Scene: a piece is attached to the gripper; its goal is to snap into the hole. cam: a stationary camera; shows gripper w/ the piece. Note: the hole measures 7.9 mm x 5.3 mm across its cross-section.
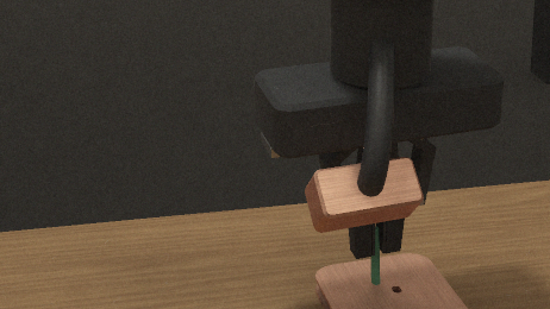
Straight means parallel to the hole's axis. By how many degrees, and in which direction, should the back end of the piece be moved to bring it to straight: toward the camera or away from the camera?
8°, toward the camera

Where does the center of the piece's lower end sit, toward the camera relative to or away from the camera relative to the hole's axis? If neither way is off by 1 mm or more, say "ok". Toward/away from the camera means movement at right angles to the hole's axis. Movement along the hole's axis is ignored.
away

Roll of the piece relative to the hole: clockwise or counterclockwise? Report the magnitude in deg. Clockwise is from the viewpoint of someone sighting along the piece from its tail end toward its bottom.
Can't tell exactly from this view: probably between 20° clockwise and 26° counterclockwise. I'd look again from closer, or from another side.

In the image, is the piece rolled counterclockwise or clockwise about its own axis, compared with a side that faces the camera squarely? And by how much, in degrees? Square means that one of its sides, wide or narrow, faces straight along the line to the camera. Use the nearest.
Unclear from this view: somewhere between 8° counterclockwise and 54° counterclockwise. A closer look or another angle would help.

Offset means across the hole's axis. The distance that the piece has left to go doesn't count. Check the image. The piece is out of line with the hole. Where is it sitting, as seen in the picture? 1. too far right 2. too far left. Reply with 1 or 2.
2

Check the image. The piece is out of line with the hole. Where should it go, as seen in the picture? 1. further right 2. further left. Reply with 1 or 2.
1
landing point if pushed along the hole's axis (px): (375, 285)
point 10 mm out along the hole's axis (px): (396, 274)

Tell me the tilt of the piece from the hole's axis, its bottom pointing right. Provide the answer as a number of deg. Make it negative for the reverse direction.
2
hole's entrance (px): (396, 289)
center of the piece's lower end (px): (375, 282)
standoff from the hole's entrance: 2 mm
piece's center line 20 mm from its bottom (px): (375, 251)
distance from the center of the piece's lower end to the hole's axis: 14 mm
